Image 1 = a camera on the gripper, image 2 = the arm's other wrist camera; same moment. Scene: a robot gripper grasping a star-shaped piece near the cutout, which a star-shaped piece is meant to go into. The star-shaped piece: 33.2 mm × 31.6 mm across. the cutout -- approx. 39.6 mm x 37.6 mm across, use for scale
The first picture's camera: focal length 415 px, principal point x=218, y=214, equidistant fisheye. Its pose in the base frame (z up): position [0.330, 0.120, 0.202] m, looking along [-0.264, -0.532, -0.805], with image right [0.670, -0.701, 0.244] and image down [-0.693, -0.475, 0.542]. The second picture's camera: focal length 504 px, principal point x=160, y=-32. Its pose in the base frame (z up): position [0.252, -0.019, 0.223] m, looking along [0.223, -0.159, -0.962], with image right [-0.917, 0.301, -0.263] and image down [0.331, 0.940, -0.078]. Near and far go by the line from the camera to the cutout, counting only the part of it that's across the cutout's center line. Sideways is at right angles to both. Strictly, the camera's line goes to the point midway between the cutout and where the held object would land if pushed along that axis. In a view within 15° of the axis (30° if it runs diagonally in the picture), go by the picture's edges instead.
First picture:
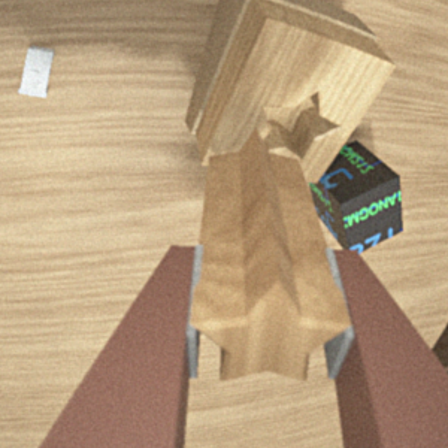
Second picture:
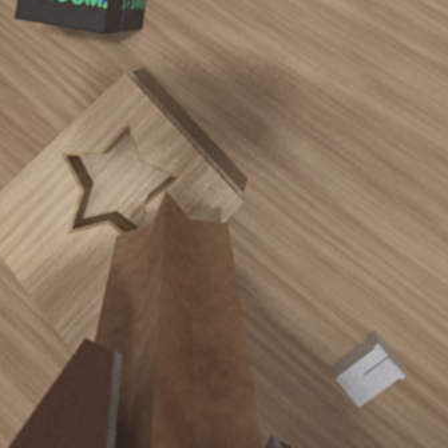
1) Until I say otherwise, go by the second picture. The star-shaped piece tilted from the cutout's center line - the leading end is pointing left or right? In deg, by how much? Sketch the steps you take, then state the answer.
Leading end at x=174, y=243
50 mm back along its center line: x=170, y=402
If it were straight, that would be at x=170, y=300
The difference has a component of 0.1 px left
At about 4.97 px/mm, that's 0.1 / 4.97 = 0.0 mm
Its tail end leans asin(0.0 / 50) = 0° that way
Answer: 0 degrees

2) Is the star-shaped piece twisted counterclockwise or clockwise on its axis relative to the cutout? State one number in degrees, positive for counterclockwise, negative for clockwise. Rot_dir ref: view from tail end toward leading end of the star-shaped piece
18

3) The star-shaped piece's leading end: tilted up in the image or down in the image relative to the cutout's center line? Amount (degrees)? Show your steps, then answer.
Leading end at x=174, y=243
50 mm back along its center line: x=170, y=402
If it were straight, that would be at x=170, y=300
The difference has a component of 110.1 px down in the image
At about 5.84 px/mm, that's 110.1 / 5.84 = 18.9 mm
Its tail end leans asin(18.9 / 50) = 22° that way, so its leading end points up in the image
Answer: up, 22 degrees

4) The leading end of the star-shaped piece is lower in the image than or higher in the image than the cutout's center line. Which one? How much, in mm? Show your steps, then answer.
Leading end at x=174, y=243, cutout at x=115, y=185
Gap along the axis ≈ 23.9 mm
Pushed straight in, it lands at x=176, y=227
Its miss has a component of 41.6 px down in the image
Scale that way ≈ 3.14 px/mm
Offset = 41.6 / 3.14 = 13.2 mm
Answer: lower, 13.2 mm

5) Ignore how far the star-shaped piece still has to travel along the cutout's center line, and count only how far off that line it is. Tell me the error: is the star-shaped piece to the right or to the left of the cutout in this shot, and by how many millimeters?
To the right, 21.2 millimeters

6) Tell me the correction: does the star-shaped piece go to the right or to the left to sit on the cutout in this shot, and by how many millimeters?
To the left, 21.2 millimeters
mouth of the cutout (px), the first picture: x=297, y=129
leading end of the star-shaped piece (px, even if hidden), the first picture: x=253, y=169
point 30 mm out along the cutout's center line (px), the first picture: x=319, y=178
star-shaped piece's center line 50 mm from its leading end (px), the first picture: x=261, y=247
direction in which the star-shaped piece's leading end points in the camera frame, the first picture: [0.03, -0.52, 0.85]
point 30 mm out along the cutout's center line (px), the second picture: x=102, y=197
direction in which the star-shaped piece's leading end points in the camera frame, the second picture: [0.04, -0.09, 1.00]
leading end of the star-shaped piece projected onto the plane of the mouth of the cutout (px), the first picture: x=241, y=129

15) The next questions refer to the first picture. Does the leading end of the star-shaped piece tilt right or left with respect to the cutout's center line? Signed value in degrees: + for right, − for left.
2

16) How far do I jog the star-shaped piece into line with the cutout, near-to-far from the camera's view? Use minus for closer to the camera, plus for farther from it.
+11.0 mm

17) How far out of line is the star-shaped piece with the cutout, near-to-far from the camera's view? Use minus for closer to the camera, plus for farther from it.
-11.0 mm
